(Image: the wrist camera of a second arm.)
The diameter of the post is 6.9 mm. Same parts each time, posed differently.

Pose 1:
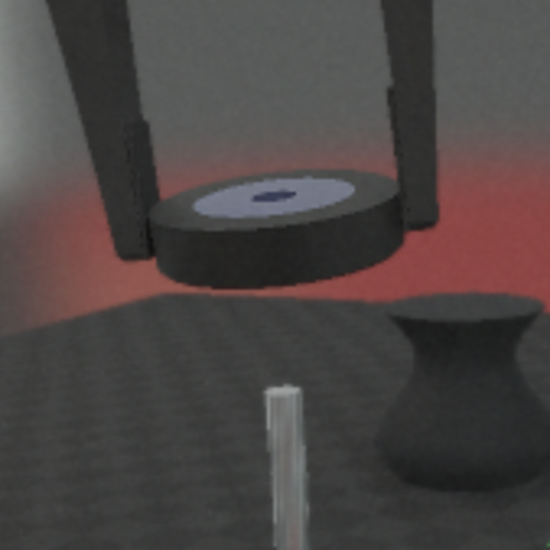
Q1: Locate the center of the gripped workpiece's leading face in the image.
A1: [280, 252]

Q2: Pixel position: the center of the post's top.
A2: [283, 390]

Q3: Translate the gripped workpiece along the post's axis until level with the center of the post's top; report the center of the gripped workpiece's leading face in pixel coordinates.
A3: [290, 386]

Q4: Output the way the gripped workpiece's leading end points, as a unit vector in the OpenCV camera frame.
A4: [0.15, 0.87, 0.48]

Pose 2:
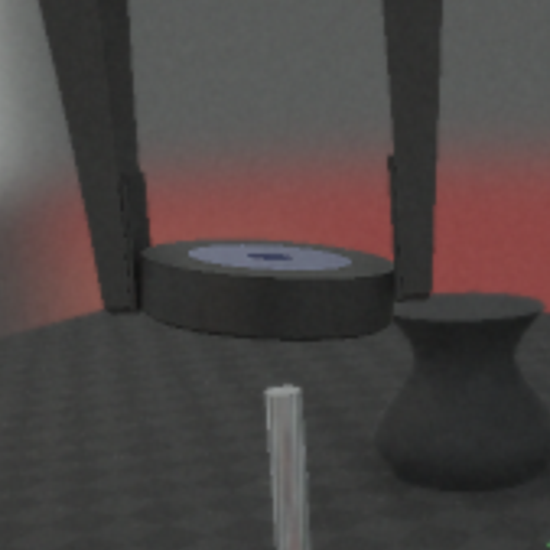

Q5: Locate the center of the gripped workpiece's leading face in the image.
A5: [266, 313]

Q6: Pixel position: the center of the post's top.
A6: [283, 390]

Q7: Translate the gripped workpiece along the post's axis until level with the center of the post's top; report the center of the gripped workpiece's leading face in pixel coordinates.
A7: [272, 393]

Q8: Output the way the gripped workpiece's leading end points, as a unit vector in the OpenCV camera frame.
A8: [-0.03, 0.93, 0.38]

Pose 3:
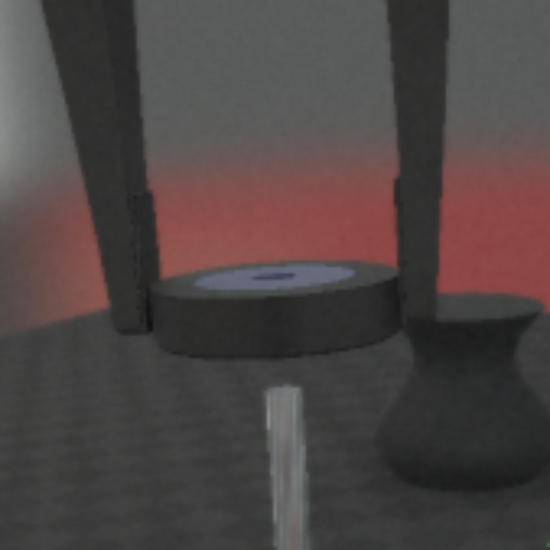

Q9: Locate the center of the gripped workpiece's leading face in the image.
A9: [278, 333]

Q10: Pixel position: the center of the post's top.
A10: [283, 390]

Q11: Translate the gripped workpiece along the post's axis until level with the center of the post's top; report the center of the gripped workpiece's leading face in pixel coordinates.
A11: [282, 390]

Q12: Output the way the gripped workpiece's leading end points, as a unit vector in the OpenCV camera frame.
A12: [0.09, 0.93, 0.34]

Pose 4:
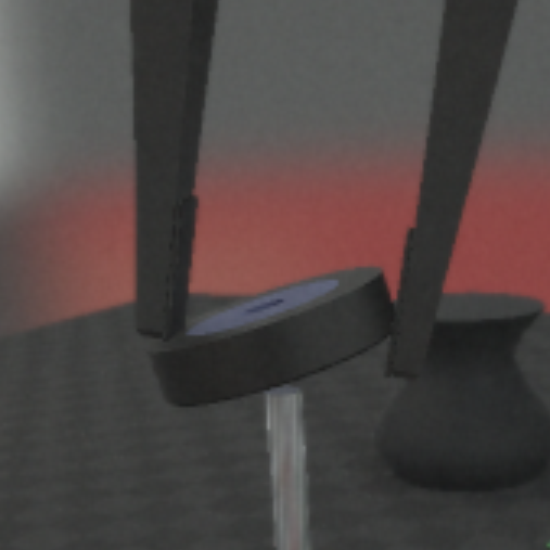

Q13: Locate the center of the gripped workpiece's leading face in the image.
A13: [281, 360]

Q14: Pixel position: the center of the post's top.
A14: [283, 390]

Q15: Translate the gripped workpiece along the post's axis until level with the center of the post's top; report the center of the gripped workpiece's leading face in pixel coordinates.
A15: [283, 391]

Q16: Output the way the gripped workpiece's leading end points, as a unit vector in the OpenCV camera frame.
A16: [0.34, 0.90, 0.28]

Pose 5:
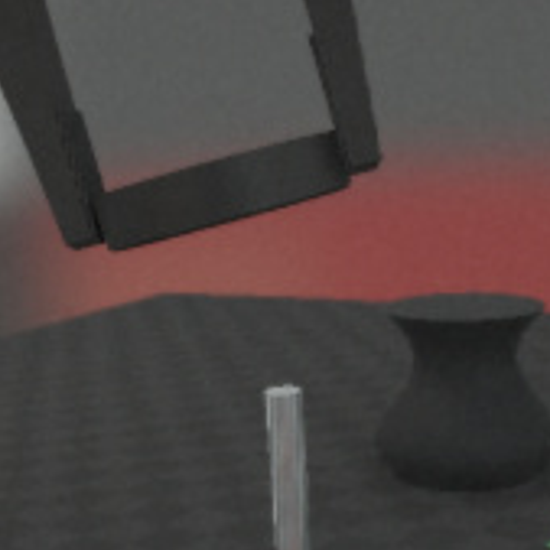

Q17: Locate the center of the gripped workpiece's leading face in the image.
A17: [230, 218]

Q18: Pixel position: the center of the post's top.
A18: [283, 390]

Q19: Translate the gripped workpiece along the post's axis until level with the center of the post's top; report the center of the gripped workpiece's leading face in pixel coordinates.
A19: [244, 391]

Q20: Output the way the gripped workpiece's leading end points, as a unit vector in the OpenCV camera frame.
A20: [0.28, 0.92, 0.28]

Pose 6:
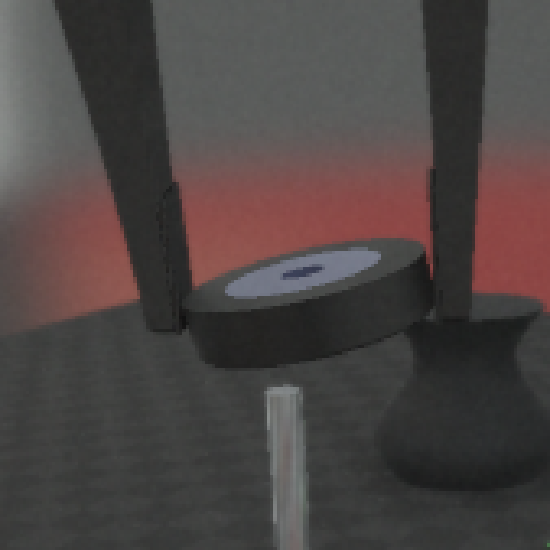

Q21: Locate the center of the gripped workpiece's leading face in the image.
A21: [315, 326]

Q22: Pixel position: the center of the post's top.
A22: [283, 390]

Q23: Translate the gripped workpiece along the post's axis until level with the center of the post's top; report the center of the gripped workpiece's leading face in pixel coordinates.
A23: [319, 386]

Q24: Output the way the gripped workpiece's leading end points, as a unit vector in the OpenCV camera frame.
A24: [0.26, 0.89, 0.38]

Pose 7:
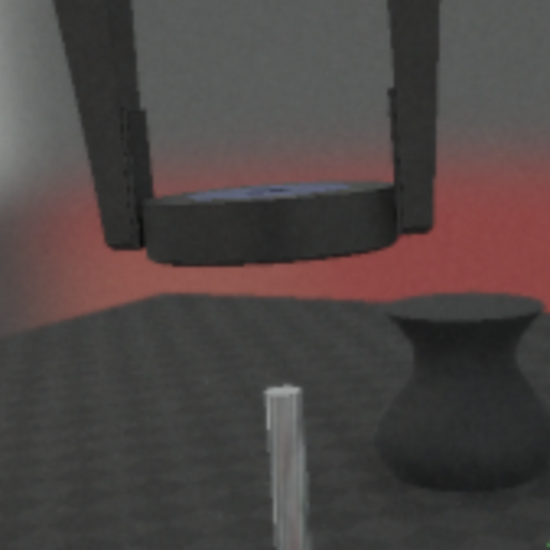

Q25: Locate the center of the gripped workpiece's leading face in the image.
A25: [272, 249]

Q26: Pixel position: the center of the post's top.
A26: [283, 390]

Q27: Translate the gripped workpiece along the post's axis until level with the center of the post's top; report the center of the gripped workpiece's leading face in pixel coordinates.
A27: [283, 390]

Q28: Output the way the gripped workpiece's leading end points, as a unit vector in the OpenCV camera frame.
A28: [0.09, 0.93, 0.34]

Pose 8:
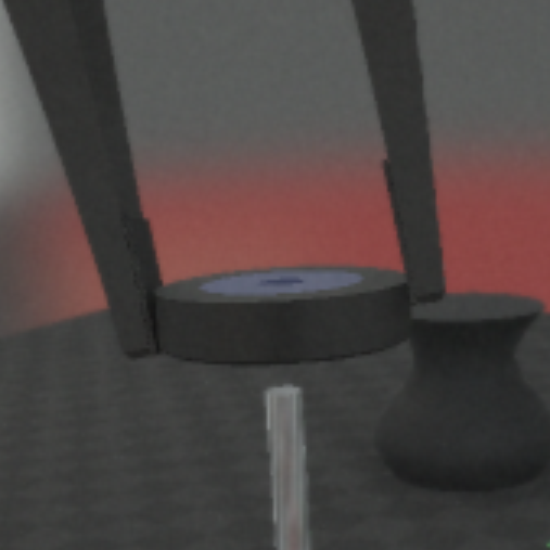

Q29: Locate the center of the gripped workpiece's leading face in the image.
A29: [285, 339]

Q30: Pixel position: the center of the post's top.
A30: [283, 390]

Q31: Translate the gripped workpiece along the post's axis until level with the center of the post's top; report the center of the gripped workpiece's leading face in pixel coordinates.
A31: [289, 394]

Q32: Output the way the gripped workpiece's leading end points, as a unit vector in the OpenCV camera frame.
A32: [0.08, 0.94, 0.33]
